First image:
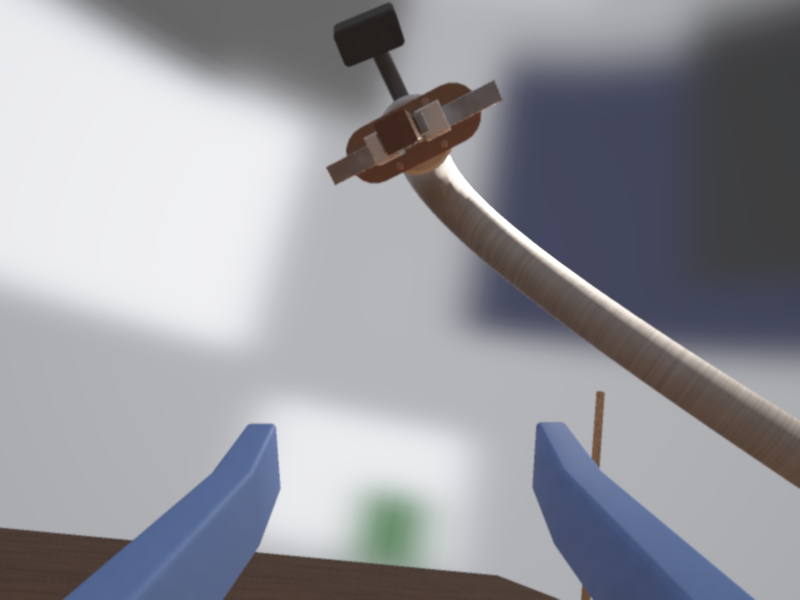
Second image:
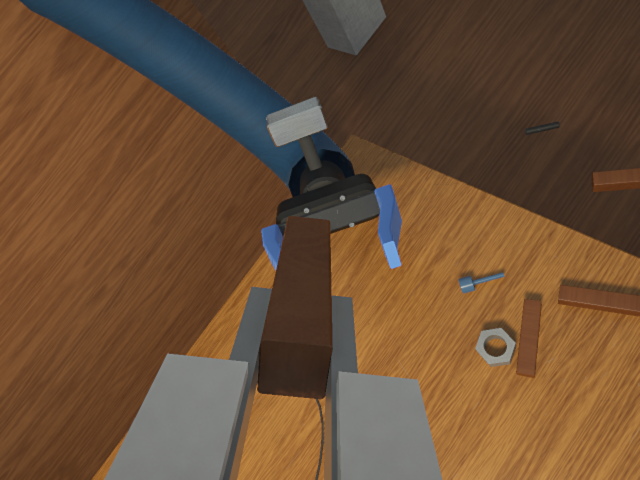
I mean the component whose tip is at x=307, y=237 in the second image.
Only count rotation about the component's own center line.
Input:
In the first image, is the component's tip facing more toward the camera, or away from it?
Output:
Toward

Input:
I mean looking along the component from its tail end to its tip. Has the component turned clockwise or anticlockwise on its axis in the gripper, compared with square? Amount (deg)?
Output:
0°
